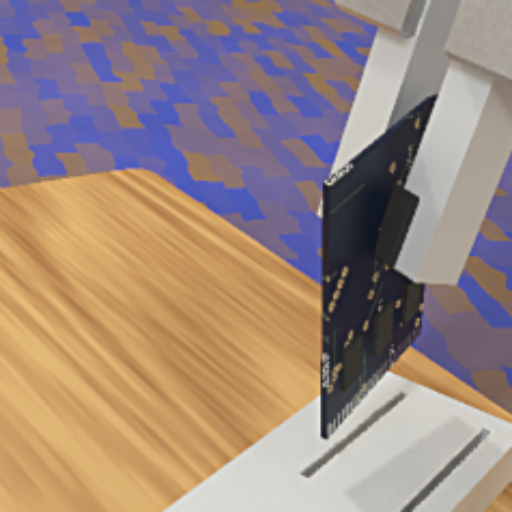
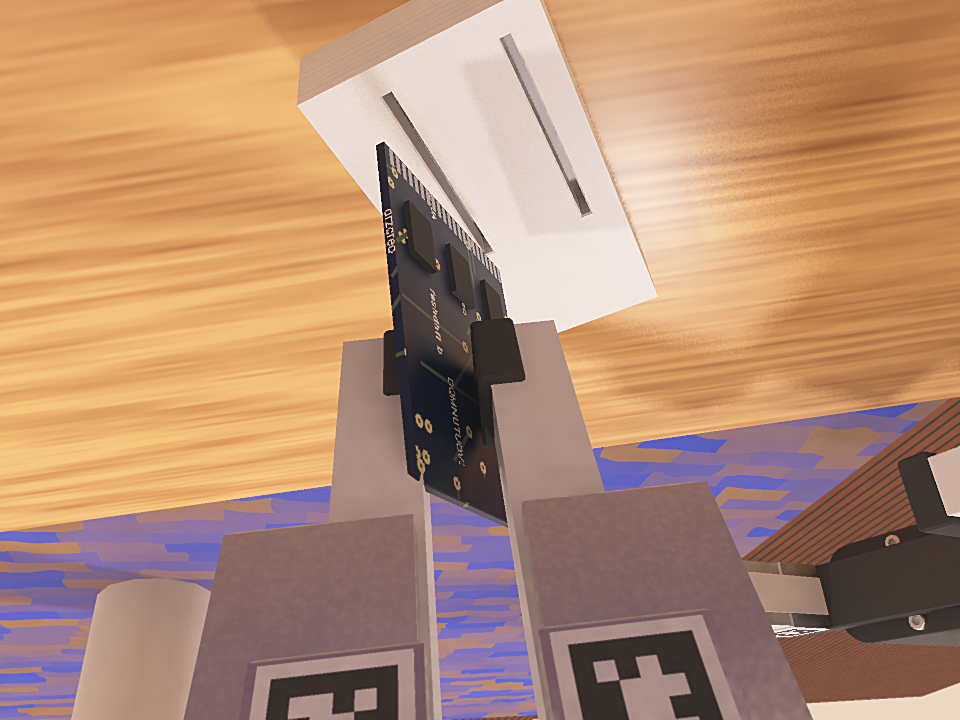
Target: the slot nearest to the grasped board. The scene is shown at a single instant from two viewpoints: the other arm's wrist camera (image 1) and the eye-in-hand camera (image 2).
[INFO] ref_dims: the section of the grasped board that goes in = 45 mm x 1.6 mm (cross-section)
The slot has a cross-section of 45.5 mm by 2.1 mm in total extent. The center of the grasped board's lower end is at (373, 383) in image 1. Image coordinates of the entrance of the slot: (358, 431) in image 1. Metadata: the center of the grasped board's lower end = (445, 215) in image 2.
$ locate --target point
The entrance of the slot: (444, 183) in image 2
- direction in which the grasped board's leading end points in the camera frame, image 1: [0.02, 0.72, 0.70]
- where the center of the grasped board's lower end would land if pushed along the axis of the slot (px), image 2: (440, 173)
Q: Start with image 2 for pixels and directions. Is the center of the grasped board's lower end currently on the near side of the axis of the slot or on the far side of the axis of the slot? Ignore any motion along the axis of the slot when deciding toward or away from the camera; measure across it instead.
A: near side
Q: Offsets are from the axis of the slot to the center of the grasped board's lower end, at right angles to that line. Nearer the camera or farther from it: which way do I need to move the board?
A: Farther from it.
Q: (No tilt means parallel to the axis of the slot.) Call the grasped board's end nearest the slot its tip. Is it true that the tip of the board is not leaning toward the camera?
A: No
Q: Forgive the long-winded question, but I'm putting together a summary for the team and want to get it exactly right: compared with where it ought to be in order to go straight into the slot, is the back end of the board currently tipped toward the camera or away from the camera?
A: Away
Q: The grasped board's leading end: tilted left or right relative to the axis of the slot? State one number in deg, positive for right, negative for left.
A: -1
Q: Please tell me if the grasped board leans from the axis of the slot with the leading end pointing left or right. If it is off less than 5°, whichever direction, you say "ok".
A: ok
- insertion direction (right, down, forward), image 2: [-0.10, -0.80, 0.60]
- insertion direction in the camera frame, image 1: [-0.10, 0.79, 0.61]
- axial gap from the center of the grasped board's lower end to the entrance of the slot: 12 mm
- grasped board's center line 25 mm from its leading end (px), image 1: (378, 288)
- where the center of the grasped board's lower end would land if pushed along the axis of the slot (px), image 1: (365, 427)
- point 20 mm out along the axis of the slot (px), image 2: (452, 253)
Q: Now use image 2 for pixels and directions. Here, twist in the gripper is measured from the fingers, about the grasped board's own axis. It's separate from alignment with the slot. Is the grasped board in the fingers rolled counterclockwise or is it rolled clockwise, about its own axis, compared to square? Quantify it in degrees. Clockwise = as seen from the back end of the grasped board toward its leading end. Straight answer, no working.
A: 26° counterclockwise
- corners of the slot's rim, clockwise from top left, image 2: (381, 97), (391, 92), (493, 252), (485, 255)
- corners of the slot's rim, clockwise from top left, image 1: (300, 473), (401, 390), (408, 394), (308, 477)
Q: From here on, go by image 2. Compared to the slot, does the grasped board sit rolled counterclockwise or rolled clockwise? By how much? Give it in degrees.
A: 3° counterclockwise
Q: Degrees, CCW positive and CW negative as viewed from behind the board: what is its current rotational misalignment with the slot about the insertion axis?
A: 3°
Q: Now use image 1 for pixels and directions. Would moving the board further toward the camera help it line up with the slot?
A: Yes
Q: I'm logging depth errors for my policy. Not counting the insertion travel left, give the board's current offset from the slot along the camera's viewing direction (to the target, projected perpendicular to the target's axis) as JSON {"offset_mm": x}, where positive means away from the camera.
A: {"offset_mm": 2}
